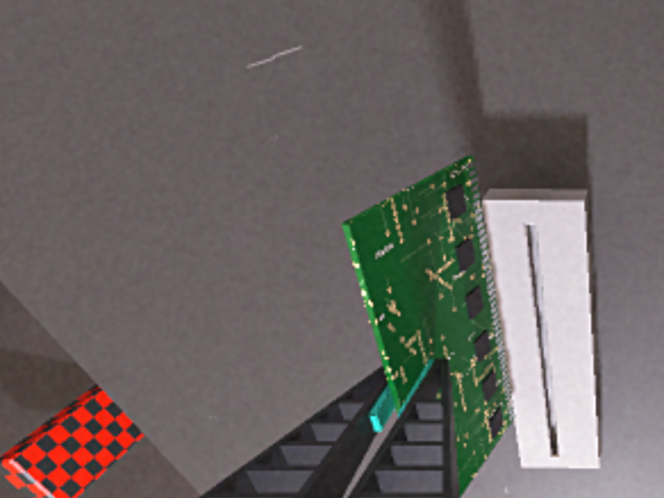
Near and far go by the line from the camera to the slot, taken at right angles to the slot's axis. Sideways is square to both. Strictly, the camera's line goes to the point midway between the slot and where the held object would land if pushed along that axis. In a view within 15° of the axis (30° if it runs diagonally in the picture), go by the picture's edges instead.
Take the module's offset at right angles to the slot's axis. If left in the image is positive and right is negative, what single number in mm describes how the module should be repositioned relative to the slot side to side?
-20 mm
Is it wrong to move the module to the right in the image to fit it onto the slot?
No
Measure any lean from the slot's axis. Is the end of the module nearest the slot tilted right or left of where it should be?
right
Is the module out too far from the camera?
No
